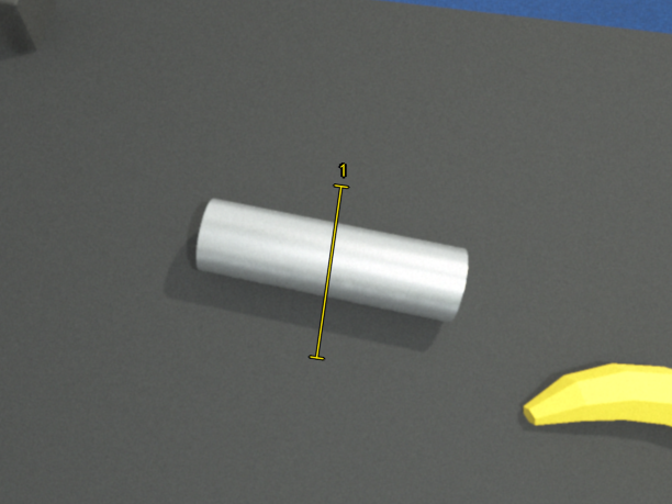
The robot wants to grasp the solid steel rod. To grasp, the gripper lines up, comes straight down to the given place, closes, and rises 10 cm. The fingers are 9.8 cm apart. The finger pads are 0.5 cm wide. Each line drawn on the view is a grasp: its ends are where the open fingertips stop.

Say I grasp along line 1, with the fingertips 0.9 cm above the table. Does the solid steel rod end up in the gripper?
Yes
